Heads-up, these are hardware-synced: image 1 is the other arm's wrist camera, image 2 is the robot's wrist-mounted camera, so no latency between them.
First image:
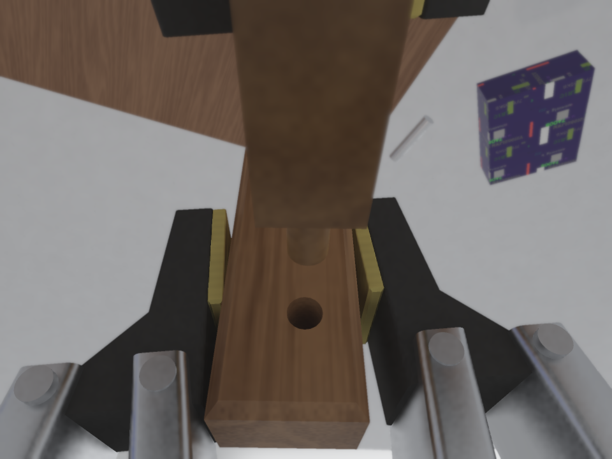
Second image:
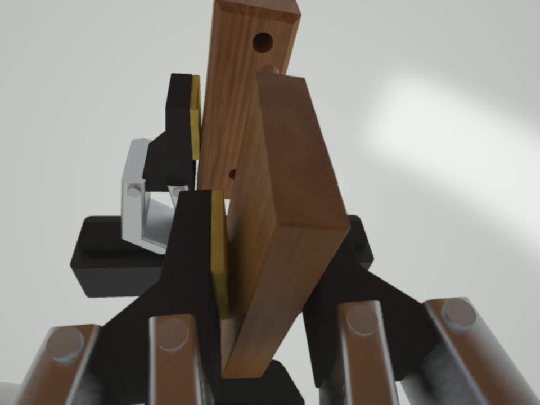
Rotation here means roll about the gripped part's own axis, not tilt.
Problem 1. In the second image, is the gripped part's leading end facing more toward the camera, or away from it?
away
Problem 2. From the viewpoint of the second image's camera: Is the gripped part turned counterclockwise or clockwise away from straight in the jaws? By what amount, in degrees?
clockwise, 10.6°
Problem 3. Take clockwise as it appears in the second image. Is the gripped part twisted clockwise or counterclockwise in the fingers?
clockwise
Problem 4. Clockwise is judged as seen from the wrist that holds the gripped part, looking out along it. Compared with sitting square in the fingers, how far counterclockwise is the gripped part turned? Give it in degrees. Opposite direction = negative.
-10.6
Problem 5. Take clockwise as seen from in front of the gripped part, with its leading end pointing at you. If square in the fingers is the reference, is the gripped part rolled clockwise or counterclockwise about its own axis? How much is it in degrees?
counterclockwise, 10.6°
